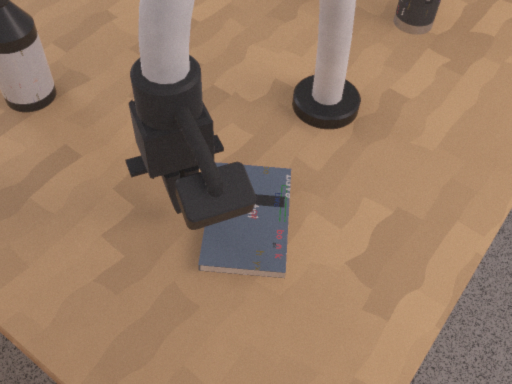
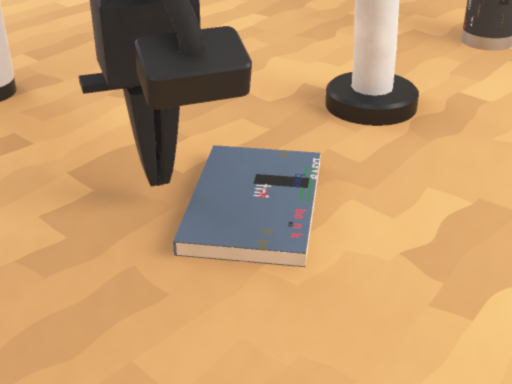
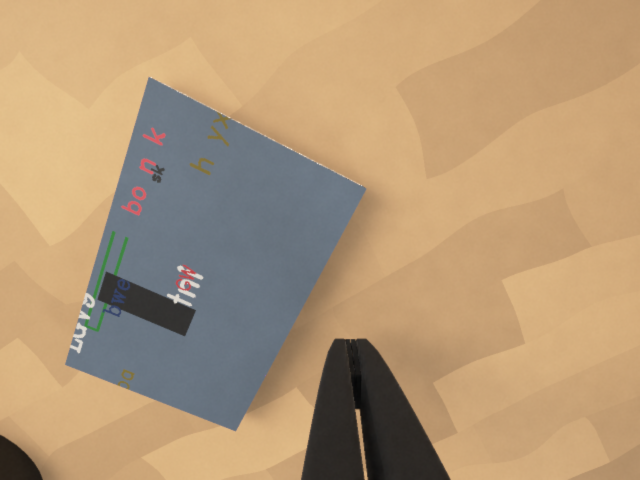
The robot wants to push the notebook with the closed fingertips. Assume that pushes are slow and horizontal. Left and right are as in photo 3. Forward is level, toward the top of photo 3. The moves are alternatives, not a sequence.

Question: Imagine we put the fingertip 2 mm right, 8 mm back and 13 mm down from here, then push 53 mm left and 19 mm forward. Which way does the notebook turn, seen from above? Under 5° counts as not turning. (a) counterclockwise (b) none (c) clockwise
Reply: c

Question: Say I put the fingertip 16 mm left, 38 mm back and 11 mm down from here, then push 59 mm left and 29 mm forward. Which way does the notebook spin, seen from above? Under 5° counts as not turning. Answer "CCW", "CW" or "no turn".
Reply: CW

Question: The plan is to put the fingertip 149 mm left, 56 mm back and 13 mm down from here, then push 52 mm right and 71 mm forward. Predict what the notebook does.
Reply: It slides, and turns clockwise by about 10° (seen from above).

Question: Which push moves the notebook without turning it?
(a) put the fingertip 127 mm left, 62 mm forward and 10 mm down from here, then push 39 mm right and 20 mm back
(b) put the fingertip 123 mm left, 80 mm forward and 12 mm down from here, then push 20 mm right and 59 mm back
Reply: (a)

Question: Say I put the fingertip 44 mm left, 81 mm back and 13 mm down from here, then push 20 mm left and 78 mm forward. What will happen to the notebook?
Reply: It slides, and turns clockwise by about 20° (seen from above).
